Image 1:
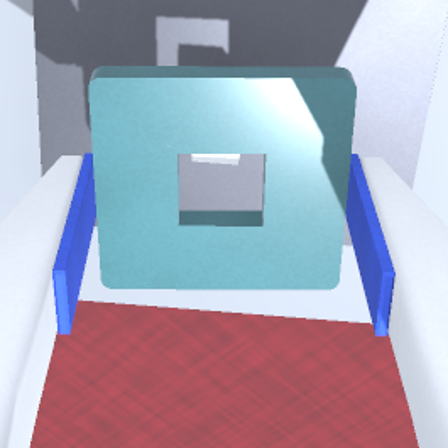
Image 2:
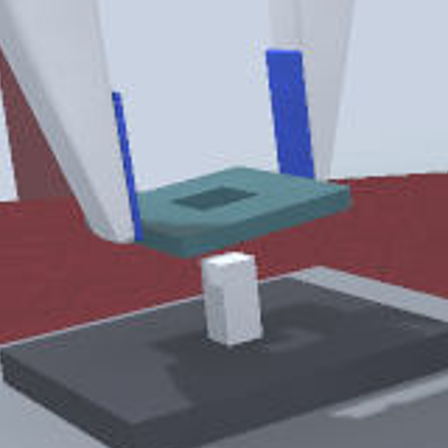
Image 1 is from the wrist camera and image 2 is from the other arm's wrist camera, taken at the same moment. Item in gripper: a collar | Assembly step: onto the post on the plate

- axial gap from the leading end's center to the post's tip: 10 mm
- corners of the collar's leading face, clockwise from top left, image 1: [91, 64], [353, 66], [335, 273], [104, 272]
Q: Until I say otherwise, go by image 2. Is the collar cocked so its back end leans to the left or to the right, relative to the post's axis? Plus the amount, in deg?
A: 2° left
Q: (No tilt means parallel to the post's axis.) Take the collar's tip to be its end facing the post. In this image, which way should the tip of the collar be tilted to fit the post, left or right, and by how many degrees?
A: Left, 2 degrees
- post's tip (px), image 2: [227, 258]
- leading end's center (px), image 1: [221, 176]
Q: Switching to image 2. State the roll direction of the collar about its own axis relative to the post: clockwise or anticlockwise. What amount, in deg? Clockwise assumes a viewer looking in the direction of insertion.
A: 3° anticlockwise
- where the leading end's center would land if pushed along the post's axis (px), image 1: [223, 147]
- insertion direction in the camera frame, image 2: [0.10, 0.94, 0.33]
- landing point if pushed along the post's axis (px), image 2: [220, 259]
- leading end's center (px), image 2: [216, 218]
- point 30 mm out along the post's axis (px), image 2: [214, 135]
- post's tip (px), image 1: [216, 143]
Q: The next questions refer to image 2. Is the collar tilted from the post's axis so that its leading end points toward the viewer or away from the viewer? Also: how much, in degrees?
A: 3° away
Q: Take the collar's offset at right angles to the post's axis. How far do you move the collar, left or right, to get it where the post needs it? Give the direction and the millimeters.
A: 2 mm right
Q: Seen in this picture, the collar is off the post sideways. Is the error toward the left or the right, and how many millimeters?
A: Toward the left, 2 mm
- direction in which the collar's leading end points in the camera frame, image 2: [0.13, 0.92, 0.37]
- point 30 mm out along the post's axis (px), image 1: [207, 239]
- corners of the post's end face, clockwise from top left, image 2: [200, 259], [233, 251], [254, 257], [220, 265]
